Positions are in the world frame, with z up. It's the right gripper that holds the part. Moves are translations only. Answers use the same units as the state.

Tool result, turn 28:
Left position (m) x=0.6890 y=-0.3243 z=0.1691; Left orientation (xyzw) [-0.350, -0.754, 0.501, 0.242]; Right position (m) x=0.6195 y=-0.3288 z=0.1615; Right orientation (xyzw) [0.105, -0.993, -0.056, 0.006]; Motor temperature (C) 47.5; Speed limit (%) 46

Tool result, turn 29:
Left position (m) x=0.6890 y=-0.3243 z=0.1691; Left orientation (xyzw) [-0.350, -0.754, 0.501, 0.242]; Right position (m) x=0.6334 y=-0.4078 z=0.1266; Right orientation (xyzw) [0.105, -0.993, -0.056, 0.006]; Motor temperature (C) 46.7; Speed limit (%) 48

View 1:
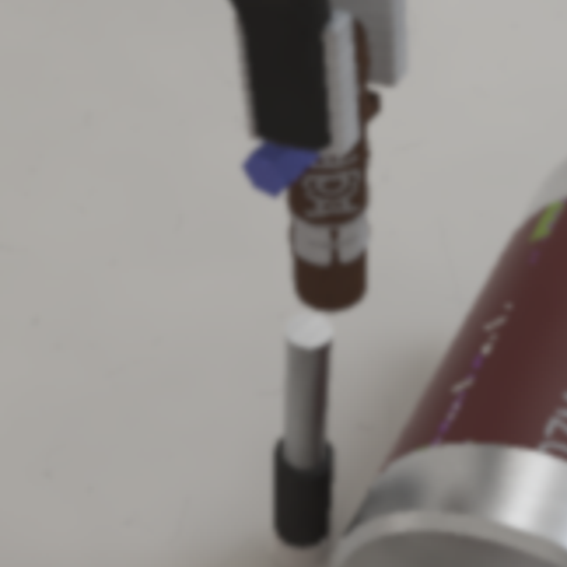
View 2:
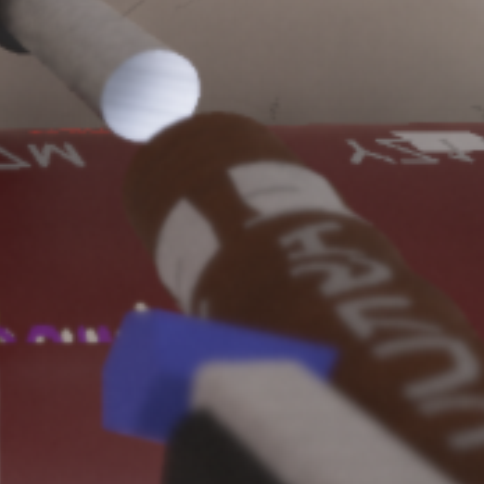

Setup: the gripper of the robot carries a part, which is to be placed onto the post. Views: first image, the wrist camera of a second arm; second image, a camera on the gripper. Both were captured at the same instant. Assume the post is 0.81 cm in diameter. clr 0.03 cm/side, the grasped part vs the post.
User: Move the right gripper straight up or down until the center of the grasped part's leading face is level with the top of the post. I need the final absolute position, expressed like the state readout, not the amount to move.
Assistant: x=0.6334 y=-0.4078 z=0.1148

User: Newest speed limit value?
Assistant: 48%

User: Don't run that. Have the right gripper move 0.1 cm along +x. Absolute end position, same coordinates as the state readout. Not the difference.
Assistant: x=0.6344 y=-0.4078 z=0.1266
